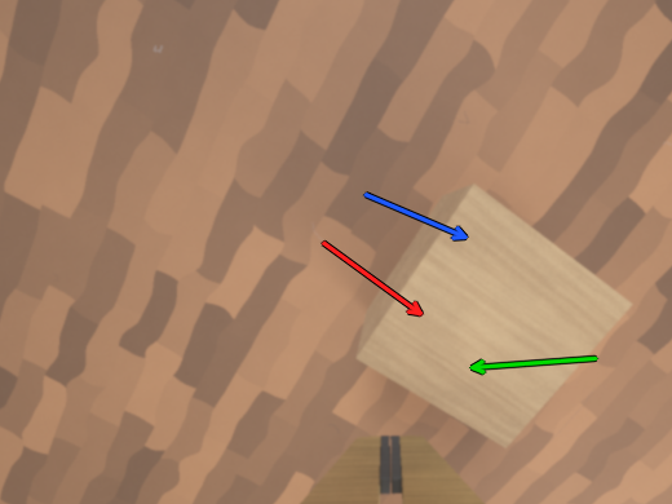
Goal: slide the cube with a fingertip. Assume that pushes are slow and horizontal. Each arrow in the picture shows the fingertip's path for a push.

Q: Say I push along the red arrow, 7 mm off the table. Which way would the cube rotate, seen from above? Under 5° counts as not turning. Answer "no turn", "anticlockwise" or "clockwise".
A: anticlockwise
